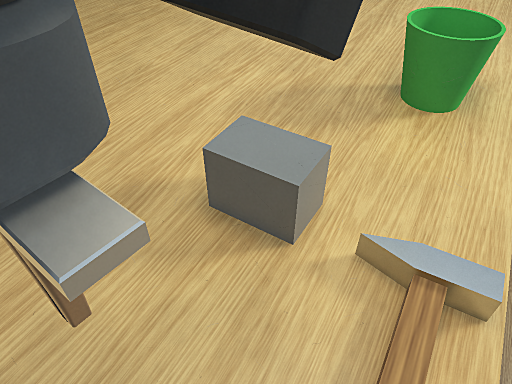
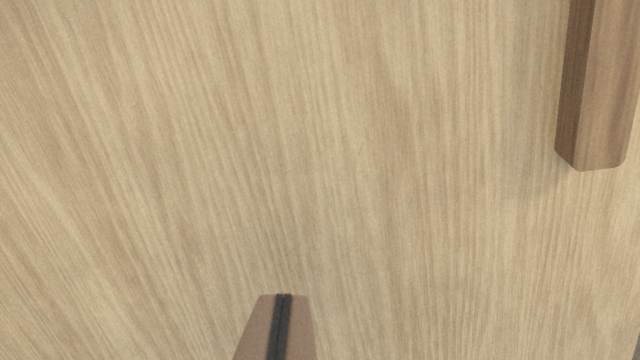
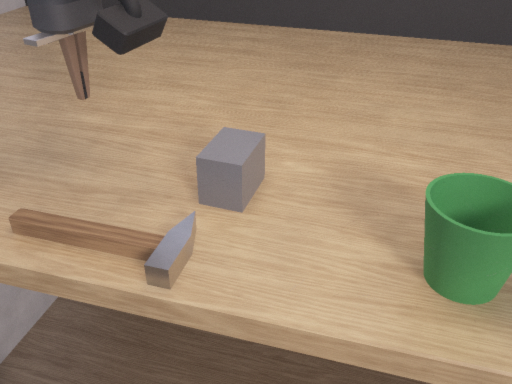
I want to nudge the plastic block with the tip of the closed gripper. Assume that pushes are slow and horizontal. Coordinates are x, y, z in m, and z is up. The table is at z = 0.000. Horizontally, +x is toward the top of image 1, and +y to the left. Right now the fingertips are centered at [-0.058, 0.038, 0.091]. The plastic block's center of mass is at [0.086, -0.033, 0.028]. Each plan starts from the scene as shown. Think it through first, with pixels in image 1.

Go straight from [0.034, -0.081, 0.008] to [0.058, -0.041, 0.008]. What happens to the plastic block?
Center of mass: [266, 177]
Path: [338, 251] to [277, 224]
Looking along the push, its line passes 0.021 m left of the center of mass.
Pushing on the left turns it clockwise.
Answer: It slides, and turns clockwise by about 20° (seen from above).

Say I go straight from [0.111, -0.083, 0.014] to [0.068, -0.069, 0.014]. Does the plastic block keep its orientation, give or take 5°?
Center of mass: [266, 177]
Path: [327, 170] to [316, 208]
Looking along the push, its line passes 0.039 m left of the center of mass.
Pushing on the left turns it clockwise.
Answer: No

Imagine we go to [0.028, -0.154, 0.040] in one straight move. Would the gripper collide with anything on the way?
Path of the gripper's tip: [74, 312] to [471, 225]
Height above the table: 0.091 m to 0.040 m
Nothing is in the way.
Answer: No.

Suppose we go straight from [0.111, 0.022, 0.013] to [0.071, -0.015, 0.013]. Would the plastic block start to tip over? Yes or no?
Center of mass: [266, 177]
Path: [195, 171] to [241, 206]
The push is 0.013 m up, and the edge of the base is 0.037 m past the center of mass.
Tipping takes table friction over about 2.8, and most tables have less.
Answer: No

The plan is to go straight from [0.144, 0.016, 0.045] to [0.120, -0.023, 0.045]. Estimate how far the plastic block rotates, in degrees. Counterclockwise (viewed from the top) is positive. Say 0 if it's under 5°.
Center of mass: [266, 177]
Path: [204, 115] to [252, 132]
Looking along the push, its line passes 0.023 m left of the center of mass.
Pushing on the left turns it clockwise.
Answer: -12

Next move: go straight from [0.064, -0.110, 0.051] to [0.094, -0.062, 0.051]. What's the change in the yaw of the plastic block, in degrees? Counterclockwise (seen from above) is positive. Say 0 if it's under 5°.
Center of mass: [266, 177]
Path: [386, 172] to [306, 144]
Looking along the push, its line passes 0.022 m right of the center of mass.
Pushing on the right turns it counterclockwise.
Answer: 15
